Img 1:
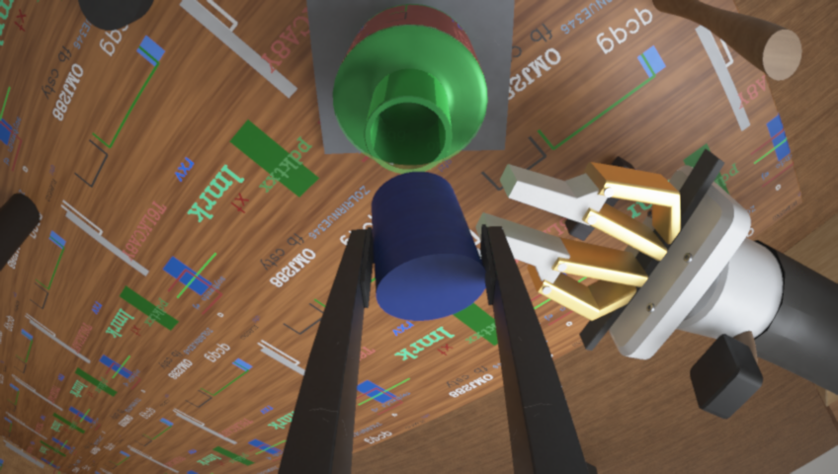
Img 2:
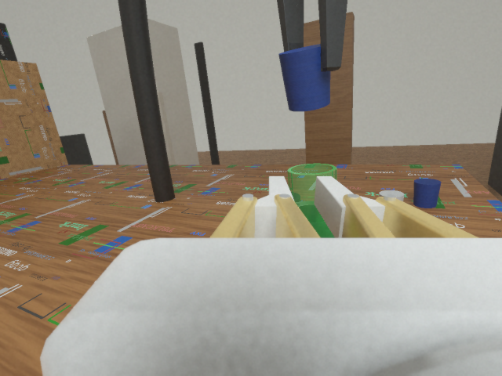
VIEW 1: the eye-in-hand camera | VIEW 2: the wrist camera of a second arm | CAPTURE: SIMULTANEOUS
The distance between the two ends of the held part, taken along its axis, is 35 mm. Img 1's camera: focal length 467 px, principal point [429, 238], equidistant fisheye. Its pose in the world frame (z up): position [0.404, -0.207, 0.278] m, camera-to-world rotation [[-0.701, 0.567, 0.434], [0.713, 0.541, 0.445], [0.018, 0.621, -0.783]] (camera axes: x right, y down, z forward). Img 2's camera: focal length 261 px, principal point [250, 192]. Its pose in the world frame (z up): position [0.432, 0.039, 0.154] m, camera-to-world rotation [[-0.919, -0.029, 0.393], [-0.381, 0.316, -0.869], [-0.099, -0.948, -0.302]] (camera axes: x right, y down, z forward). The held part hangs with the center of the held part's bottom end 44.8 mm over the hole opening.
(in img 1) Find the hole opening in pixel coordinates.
[408, 137]

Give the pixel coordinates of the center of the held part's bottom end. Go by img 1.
[413, 203]

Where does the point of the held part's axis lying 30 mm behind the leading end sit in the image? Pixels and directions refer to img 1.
[429, 276]

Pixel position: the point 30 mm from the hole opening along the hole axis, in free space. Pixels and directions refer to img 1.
[406, 174]

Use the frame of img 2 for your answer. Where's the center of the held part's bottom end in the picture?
[309, 105]

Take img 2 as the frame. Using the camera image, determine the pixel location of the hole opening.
[311, 168]

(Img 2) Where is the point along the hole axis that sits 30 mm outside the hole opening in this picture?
[310, 127]

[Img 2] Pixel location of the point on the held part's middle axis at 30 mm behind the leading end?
[304, 57]

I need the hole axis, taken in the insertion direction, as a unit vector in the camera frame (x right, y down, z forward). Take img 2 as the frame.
[0.10, 0.95, 0.30]

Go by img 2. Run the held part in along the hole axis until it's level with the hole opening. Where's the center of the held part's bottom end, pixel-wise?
[310, 169]

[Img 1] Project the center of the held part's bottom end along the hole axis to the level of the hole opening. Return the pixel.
[414, 141]

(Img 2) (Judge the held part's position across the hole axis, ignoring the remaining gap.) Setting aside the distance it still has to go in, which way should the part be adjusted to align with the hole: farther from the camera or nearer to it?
Farther

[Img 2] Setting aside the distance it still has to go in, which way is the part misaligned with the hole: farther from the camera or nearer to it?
Nearer

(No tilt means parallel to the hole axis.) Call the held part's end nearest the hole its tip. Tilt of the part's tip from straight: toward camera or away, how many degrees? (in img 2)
Away, 13°

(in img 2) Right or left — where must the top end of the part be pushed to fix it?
It must be pushed to the right.

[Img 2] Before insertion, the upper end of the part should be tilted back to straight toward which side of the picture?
Right
